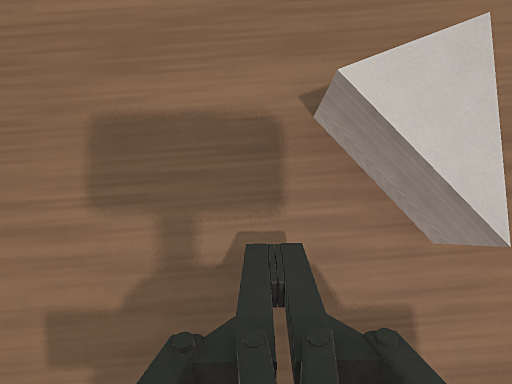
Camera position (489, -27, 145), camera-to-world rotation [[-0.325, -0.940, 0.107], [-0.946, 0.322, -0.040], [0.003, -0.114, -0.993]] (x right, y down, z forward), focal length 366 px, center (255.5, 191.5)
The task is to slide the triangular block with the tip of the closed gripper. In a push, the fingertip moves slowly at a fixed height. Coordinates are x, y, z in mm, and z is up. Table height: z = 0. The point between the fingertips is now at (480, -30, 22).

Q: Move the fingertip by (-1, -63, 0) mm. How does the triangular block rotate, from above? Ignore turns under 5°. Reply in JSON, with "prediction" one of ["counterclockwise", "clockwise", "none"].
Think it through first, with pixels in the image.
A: The push goes from (273, 255) to (450, 195).
In the image, it goes mostly right.
The center of mass is at (412, 128).
The push's line passes below the center of mass.
Pushing right, below the center of mass, turns it counterclockwise.
Answer: {"prediction": "counterclockwise"}
